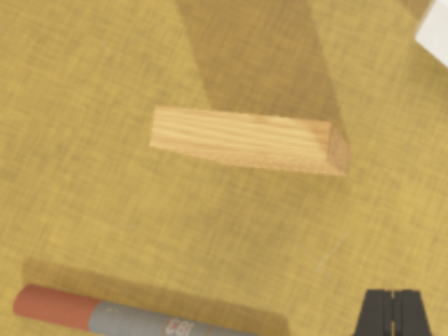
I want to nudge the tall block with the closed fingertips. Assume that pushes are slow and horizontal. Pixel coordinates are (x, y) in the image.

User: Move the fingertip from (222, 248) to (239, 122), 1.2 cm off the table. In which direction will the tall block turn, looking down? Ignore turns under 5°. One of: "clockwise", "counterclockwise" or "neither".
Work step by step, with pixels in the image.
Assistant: In the image, it goes mostly up.
The center of mass is at (270, 147). Projected to the push's height, it's at (285, 154).
The push's line passes left of the center of mass.
Pushing up, left of the center of mass, turns it clockwise.
Answer: clockwise
